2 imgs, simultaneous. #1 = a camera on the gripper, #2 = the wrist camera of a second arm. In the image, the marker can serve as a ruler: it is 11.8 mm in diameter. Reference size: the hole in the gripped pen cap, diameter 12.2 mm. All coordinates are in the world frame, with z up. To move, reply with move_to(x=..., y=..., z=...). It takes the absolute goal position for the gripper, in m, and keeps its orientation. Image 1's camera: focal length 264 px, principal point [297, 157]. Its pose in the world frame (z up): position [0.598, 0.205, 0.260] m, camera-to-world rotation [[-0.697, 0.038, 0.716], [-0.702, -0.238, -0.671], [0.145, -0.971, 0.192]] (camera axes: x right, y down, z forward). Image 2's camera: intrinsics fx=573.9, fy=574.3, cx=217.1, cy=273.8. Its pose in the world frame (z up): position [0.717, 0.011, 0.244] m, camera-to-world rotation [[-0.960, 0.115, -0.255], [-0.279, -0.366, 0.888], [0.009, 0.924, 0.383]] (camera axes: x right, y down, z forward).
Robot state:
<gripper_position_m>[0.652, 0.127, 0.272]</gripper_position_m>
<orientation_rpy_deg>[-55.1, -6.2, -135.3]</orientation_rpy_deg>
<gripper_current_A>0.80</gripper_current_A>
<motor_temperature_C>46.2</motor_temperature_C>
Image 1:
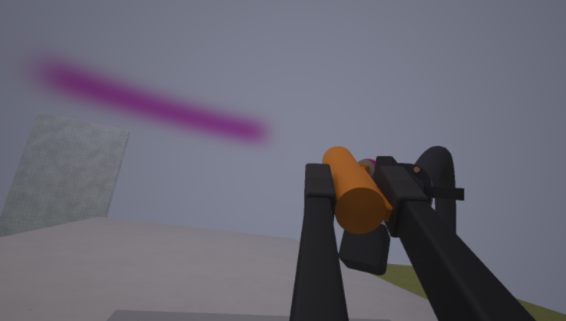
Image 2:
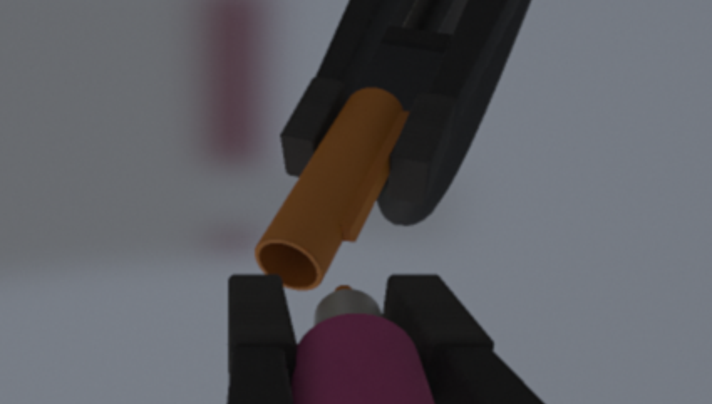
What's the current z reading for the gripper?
0.272
